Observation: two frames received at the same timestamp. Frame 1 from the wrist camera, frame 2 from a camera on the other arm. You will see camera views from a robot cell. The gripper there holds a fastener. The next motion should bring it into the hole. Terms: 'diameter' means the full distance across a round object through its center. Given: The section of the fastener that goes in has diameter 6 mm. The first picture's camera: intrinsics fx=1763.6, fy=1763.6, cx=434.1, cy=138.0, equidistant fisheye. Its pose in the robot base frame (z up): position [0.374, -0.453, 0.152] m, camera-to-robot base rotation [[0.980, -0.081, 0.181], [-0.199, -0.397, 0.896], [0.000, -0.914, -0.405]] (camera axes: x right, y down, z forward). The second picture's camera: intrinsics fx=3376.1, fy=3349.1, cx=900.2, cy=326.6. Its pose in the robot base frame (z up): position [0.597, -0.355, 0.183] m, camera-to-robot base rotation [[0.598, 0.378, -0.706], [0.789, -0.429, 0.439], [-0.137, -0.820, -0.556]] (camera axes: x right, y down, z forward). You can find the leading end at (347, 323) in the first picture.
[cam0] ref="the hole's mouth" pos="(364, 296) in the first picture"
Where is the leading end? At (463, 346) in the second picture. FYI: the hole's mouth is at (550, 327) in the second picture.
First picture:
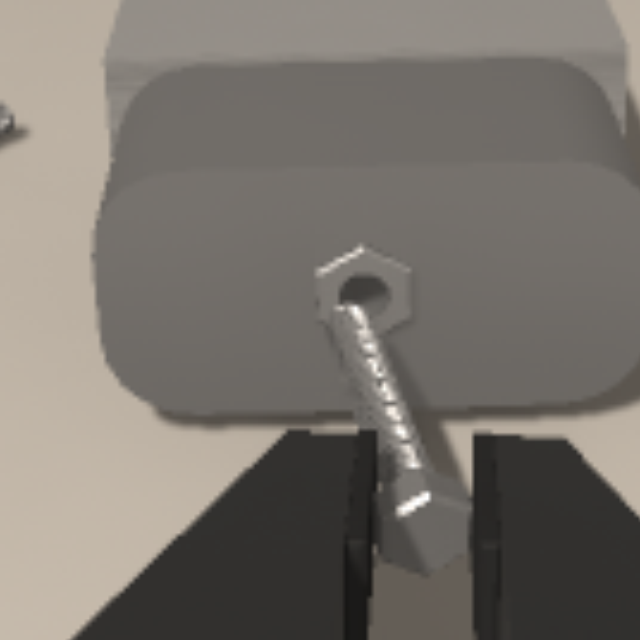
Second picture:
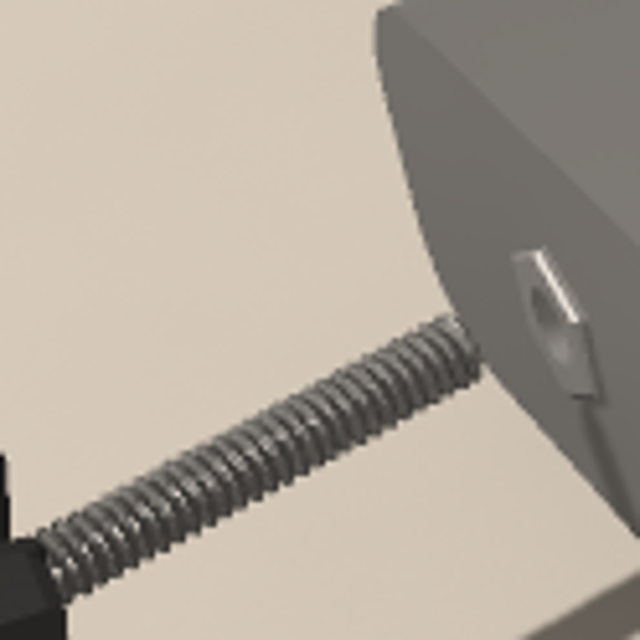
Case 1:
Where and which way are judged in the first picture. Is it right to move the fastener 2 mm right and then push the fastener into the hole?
No. Swing the fastener's rear end 10 degrees left, pivoting on its leading end. Then make that move, and slide it straight in.
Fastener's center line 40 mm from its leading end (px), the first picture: (421, 519)
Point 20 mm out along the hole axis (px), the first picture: (369, 382)
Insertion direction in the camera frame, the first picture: [-0.06, -0.40, 0.91]
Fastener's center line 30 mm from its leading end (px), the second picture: (109, 537)
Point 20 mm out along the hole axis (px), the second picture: (302, 429)
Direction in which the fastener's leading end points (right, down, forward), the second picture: [0.77, -0.45, 0.45]
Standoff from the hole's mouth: 6 mm
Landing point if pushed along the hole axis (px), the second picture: (539, 315)
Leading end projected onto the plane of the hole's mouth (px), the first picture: (346, 297)
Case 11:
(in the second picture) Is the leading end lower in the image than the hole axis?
No
